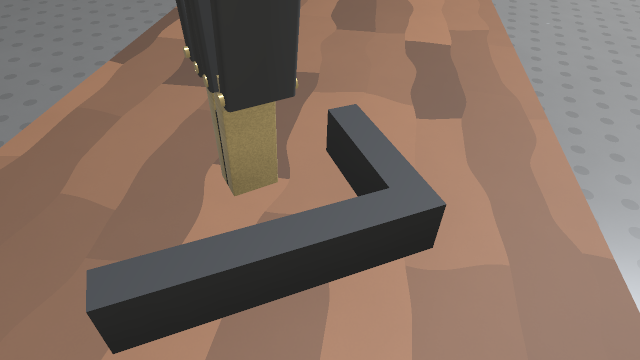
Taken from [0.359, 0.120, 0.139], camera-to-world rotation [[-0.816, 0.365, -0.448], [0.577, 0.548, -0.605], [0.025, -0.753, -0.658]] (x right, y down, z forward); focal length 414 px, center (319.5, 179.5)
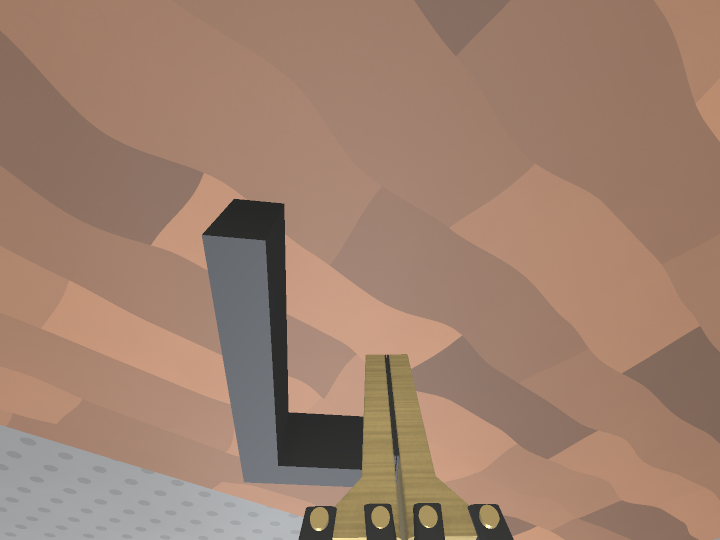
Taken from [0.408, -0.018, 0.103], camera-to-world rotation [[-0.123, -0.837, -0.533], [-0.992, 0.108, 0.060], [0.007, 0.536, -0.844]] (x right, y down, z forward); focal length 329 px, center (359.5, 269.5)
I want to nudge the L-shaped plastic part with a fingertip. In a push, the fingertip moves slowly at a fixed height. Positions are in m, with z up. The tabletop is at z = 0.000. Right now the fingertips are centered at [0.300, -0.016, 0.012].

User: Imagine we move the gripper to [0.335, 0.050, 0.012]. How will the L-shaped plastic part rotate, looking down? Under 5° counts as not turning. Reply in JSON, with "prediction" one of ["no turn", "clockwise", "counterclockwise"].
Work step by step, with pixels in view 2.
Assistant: The push goes from [385, 372] to [200, 324].
In view 2, it goes mostly left.
The center of mass is at [294, 398].
The push's line passes above the center of mass.
Pushing left, above the center of mass, turns it counterclockwise.
Answer: {"prediction": "counterclockwise"}

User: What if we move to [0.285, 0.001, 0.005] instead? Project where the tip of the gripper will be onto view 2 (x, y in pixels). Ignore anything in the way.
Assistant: [351, 385]
